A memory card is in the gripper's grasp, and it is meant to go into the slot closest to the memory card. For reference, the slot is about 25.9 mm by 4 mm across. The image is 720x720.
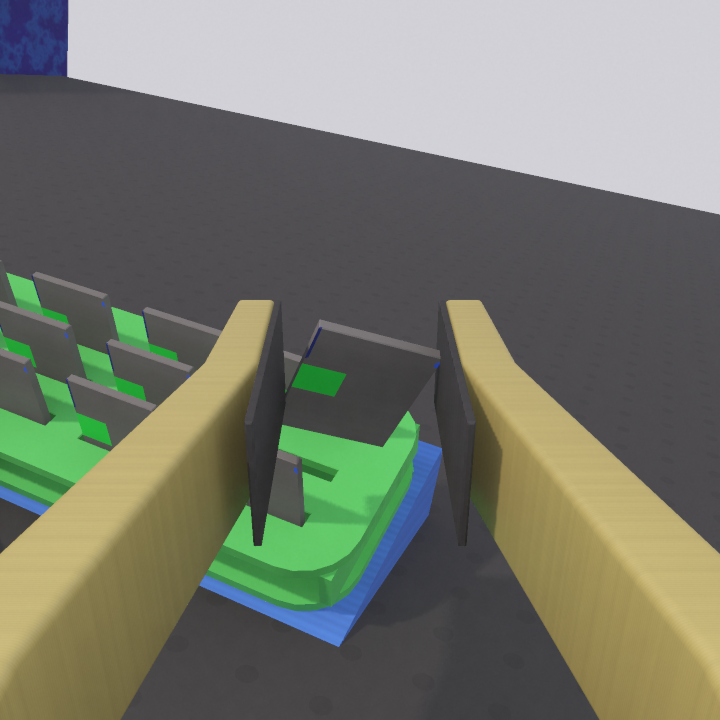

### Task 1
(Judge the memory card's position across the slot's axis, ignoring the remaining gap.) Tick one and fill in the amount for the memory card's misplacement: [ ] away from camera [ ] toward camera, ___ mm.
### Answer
Toward camera, 12.2 mm
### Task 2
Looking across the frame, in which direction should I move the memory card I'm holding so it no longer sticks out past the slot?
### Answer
To the left.
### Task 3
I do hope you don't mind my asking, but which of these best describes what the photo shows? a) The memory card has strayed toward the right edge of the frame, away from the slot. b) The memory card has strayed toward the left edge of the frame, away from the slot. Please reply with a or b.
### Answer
a
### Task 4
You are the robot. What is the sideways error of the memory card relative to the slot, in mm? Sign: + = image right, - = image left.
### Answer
+9.9 mm
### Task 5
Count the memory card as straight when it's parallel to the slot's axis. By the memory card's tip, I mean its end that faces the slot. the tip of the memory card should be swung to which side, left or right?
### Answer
right
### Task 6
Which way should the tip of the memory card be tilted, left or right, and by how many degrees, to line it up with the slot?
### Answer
Right, 18 degrees
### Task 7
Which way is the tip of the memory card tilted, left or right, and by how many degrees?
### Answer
Left, 18 degrees
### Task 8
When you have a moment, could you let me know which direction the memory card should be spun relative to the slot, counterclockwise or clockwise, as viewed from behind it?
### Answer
Clockwise
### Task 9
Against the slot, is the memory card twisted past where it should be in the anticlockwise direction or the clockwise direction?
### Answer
anticlockwise
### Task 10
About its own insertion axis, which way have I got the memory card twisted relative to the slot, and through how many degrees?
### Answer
Counterclockwise, through 25 degrees.
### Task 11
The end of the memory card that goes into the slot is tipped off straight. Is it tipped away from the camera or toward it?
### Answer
away
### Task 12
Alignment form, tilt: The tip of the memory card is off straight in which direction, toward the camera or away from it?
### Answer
The tip is off straight by 12° away from the camera.
